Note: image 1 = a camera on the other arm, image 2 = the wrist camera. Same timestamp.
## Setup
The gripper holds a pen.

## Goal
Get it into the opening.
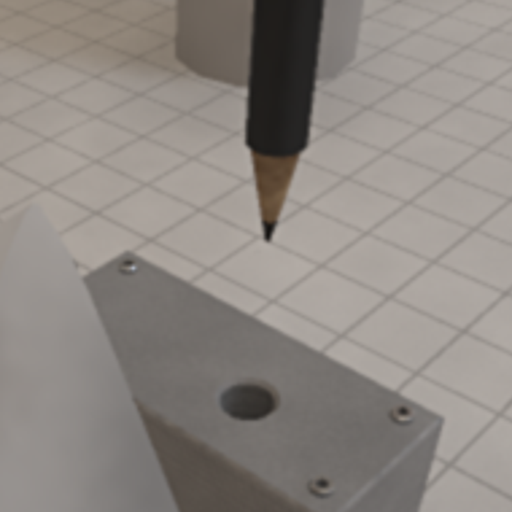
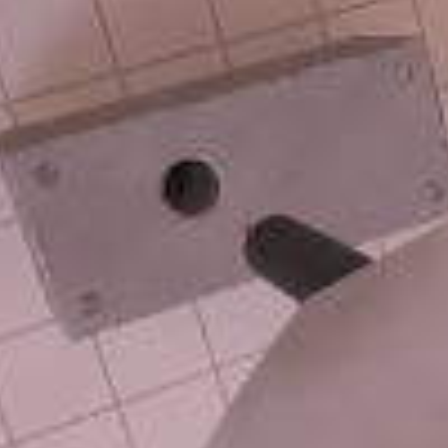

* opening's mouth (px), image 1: [247, 398]
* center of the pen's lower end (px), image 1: [267, 240]
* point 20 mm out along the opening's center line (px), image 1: [254, 308]
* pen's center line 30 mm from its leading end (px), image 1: [284, 53]
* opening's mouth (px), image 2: [192, 187]
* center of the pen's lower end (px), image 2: [246, 229]
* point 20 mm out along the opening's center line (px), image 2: [219, 202]
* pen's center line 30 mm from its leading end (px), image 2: [304, 264]
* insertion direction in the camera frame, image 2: [-0.42, -0.21, 0.88]
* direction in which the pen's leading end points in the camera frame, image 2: [-0.42, -0.21, 0.88]
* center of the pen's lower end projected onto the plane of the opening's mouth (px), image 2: [200, 201]
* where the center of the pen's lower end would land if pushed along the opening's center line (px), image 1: [254, 388]
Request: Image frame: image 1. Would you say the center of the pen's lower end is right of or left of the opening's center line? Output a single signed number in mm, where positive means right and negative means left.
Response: 1
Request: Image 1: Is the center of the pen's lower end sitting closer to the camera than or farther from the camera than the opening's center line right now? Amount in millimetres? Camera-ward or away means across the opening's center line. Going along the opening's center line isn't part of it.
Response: farther, 3 mm
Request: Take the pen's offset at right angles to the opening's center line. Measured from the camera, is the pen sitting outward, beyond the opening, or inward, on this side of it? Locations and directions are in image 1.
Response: Outward
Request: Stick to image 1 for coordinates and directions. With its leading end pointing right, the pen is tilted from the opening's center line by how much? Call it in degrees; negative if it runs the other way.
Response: 0
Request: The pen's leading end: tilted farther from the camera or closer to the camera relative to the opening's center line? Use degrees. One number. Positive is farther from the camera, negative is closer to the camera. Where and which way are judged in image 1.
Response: 0
